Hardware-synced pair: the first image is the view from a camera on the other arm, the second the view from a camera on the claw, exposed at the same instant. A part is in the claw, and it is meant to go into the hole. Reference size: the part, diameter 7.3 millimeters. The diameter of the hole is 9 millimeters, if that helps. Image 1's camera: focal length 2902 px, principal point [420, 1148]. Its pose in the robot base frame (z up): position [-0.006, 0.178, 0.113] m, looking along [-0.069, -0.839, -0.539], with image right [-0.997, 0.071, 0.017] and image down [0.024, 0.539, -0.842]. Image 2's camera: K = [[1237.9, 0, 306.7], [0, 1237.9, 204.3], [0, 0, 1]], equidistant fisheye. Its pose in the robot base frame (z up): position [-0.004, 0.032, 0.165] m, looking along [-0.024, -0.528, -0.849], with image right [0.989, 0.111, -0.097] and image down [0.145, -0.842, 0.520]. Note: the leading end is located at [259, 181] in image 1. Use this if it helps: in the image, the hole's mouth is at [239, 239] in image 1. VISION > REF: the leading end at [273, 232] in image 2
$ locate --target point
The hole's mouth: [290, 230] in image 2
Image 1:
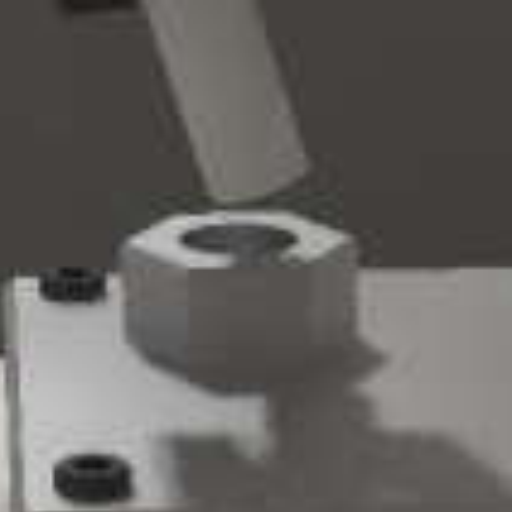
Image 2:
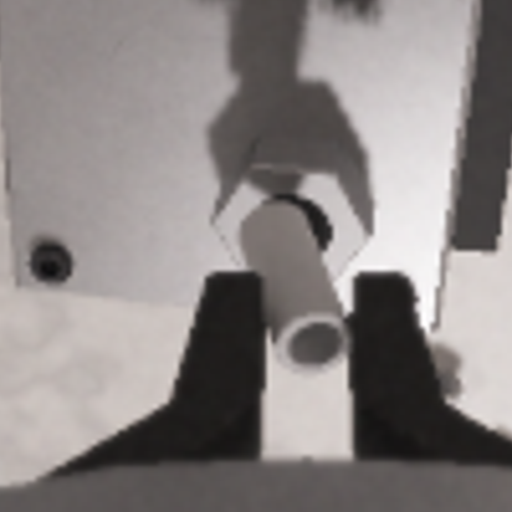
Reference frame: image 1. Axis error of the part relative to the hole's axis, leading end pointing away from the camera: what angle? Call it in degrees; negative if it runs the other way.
3

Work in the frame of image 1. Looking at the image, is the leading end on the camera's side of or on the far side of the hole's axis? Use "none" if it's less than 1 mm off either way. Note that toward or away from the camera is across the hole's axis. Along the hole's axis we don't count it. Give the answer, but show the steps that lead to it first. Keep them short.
Image 1: leading end at [259, 181], hole at [239, 239]
Image 2: leading end at [273, 232], hole at [290, 230]
Let g be the gap along the axis, d the offset away from image 1's camera, and s the offset to the right in image 1
s ≈ 1.5 mm
In image 1 it looks 4.0 mm out along the axis: 0.97 g + 0.26 d = 4.0
In image 2 it looks 0.6 mm out along the axis: 0.55 g + 0.84 d + 0.04 s = 0.6
Solving: g = 4.8 mm, d = -2.5 mm
So: Camera's side
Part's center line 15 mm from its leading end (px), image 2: [305, 318]
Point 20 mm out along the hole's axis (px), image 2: [267, 346]
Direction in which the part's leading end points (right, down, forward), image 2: [-0.22, -0.50, 0.84]
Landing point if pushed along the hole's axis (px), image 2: [278, 207]
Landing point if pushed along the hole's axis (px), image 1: [260, 249]
